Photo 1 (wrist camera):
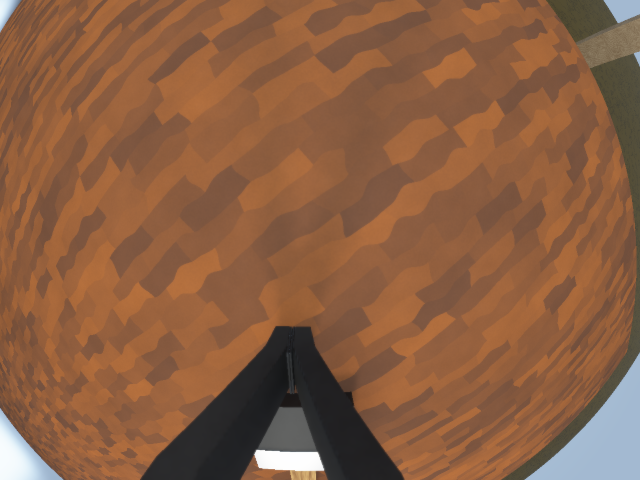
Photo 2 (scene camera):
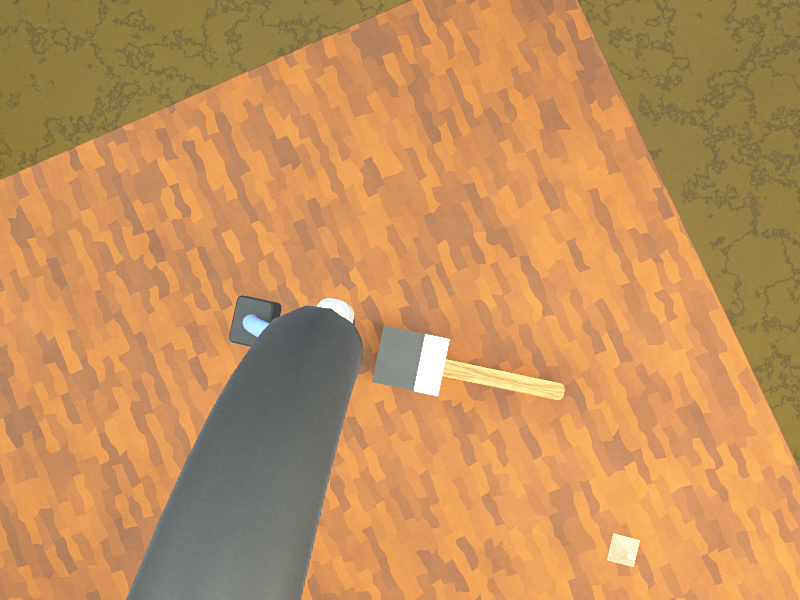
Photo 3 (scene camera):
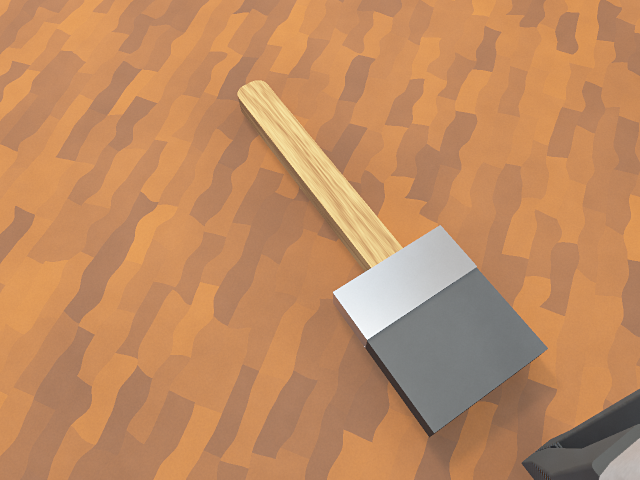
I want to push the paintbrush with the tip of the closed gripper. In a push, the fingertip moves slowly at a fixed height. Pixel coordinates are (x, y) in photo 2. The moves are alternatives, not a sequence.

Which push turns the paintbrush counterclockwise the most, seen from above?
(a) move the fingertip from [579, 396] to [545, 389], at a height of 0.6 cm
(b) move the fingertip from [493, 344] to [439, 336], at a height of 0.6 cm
(b)
